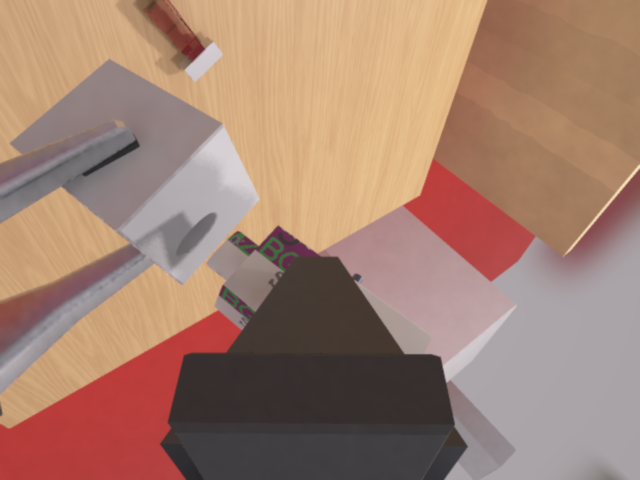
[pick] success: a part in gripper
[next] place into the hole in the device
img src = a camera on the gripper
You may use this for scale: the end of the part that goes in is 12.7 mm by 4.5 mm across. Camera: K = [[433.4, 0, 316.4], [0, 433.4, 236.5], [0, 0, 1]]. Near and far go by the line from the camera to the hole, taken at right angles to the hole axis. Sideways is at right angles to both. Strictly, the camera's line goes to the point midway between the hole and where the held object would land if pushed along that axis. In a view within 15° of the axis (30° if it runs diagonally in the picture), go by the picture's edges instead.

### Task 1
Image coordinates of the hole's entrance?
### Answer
(197, 234)
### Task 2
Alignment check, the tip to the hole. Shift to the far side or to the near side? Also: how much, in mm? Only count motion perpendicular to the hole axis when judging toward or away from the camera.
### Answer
far side, 2.2 mm
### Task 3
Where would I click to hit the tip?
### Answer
(222, 246)
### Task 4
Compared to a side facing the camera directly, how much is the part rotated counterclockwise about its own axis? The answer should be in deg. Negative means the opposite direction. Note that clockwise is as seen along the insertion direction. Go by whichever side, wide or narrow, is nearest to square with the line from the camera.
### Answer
-27
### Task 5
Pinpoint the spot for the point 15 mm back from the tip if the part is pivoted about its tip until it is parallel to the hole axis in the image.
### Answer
(267, 279)
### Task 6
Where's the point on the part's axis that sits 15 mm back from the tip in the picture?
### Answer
(270, 284)
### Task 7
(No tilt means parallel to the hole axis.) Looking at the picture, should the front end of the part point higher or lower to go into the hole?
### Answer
lower
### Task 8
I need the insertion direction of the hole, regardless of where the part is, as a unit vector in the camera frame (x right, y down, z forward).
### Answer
[-0.78, -0.50, 0.38]
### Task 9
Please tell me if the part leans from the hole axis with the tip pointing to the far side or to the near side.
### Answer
near side
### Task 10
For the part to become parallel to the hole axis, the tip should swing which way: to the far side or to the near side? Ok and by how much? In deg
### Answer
far side, 20°
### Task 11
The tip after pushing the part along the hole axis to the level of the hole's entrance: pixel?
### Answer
(196, 227)
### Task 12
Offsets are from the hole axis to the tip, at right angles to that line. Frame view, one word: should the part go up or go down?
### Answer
down
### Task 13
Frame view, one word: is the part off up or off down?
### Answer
up
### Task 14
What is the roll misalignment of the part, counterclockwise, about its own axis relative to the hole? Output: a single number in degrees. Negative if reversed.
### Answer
-19
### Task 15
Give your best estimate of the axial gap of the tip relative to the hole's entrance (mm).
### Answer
9.6 mm
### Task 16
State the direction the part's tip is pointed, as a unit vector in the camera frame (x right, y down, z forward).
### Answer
[-0.79, -0.61, 0.04]
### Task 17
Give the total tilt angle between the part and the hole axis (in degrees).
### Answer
20°
